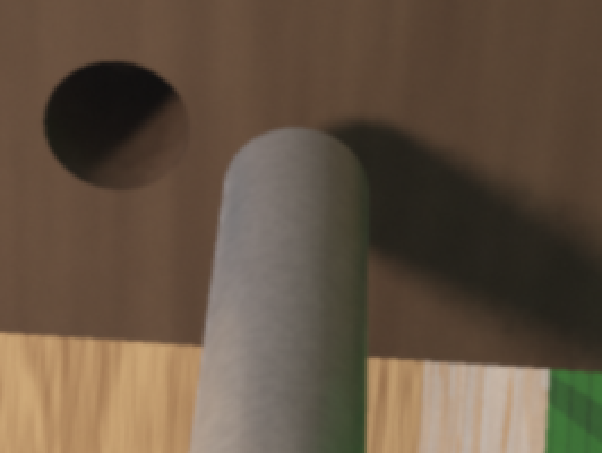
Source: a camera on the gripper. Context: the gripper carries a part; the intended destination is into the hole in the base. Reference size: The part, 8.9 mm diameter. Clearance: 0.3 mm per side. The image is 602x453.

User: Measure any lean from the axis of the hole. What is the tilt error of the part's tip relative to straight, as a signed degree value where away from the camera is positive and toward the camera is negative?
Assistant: +2°
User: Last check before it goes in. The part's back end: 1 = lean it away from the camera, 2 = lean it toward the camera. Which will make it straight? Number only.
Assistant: 1
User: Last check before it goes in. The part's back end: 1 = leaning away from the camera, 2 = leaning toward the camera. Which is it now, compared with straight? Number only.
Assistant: 2
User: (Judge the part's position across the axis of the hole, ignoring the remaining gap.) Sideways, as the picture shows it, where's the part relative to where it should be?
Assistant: Too far right
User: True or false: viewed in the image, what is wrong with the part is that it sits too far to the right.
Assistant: True
